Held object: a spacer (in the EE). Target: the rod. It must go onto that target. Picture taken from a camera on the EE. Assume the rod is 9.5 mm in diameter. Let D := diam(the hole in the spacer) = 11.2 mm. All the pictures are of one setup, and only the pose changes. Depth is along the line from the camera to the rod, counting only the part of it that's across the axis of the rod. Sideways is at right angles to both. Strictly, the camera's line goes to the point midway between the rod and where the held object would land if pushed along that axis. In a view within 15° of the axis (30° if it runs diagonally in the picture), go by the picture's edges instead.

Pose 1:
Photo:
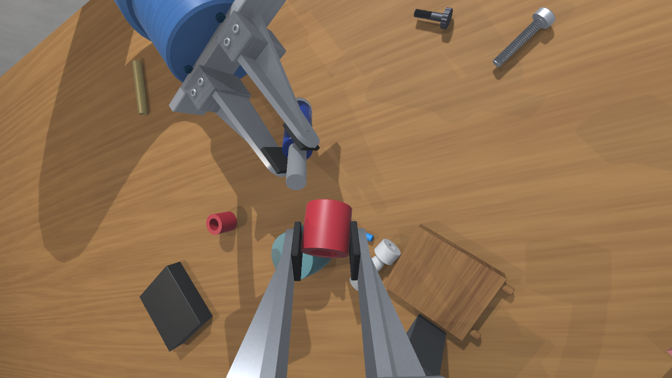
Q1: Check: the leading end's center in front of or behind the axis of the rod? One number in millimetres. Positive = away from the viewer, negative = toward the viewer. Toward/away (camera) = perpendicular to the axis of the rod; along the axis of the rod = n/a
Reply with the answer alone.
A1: -2
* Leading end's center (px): (329, 207)
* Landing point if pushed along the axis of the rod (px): (327, 178)
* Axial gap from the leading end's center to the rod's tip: 19 mm

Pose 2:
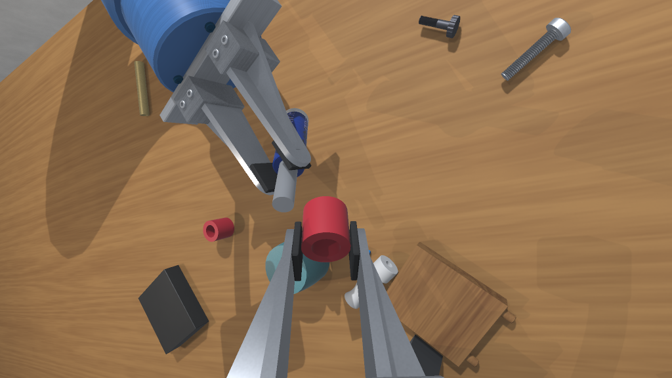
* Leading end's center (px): (325, 211)
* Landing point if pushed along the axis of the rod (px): (325, 203)
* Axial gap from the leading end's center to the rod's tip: 5 mm

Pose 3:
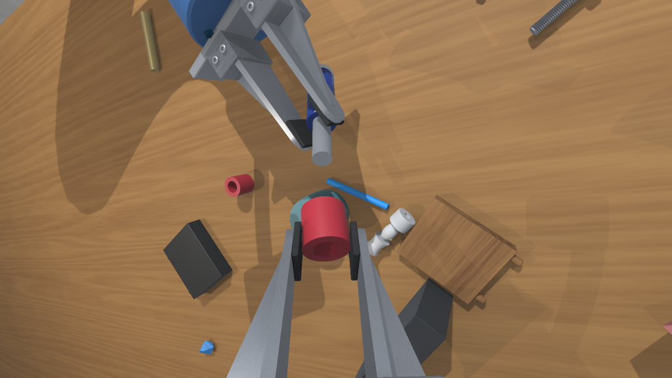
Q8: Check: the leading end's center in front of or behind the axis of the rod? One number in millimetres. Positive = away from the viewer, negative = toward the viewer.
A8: 5
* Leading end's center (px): (323, 210)
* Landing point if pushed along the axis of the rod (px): (322, 167)
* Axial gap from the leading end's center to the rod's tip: 26 mm

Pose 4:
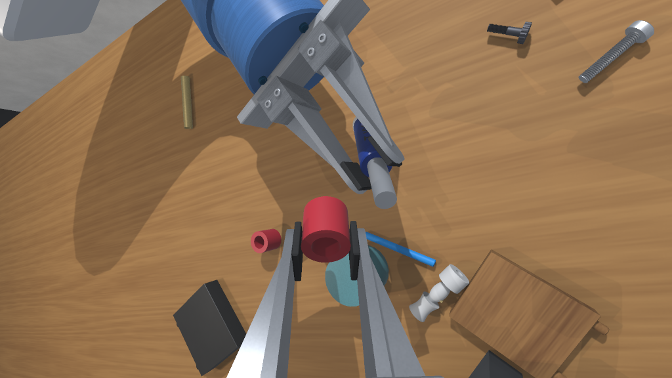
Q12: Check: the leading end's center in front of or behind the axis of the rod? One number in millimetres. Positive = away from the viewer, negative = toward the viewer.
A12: 2
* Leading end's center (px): (325, 212)
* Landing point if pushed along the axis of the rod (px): (325, 211)
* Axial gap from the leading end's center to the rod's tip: 1 mm

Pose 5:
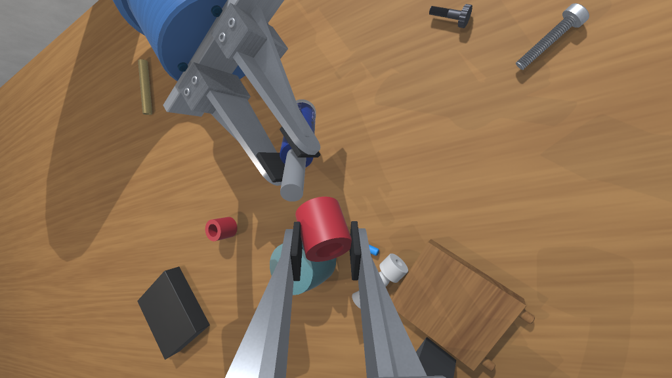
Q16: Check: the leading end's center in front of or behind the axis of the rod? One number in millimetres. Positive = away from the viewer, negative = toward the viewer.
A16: 5
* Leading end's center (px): (317, 209)
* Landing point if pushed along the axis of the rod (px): (317, 204)
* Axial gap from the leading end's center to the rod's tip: 3 mm

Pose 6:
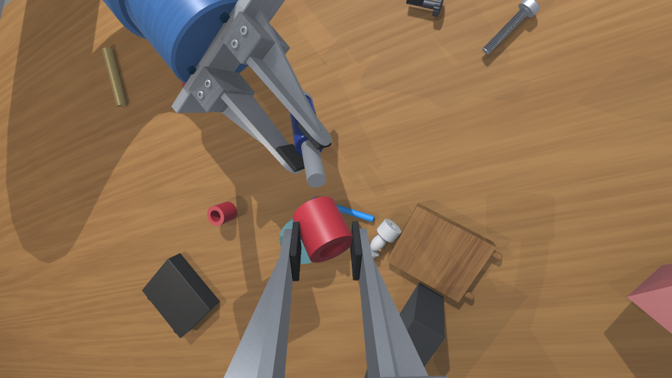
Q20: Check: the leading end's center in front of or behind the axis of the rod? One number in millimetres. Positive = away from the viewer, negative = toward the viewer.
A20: -8
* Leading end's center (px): (313, 210)
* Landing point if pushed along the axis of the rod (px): (306, 170)
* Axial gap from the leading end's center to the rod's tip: 25 mm

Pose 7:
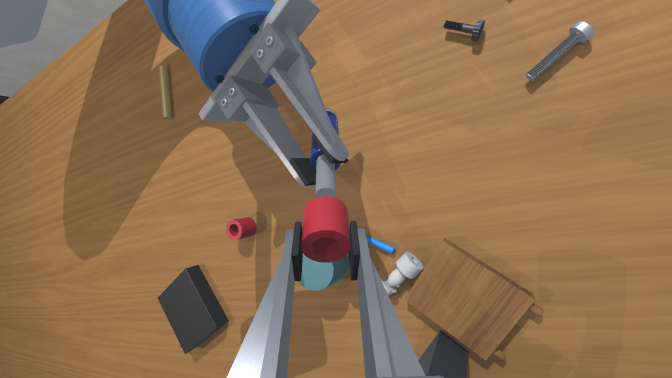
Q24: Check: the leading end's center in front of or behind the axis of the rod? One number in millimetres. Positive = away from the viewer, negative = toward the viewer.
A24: 0
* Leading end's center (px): (325, 212)
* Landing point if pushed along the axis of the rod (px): (325, 195)
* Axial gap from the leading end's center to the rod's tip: 11 mm

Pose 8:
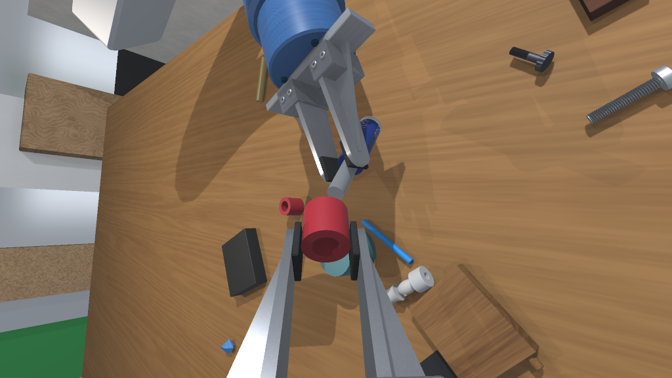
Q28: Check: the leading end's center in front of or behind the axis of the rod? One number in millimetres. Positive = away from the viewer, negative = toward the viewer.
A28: -15
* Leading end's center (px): (325, 212)
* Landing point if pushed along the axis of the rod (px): (345, 174)
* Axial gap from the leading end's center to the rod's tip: 28 mm
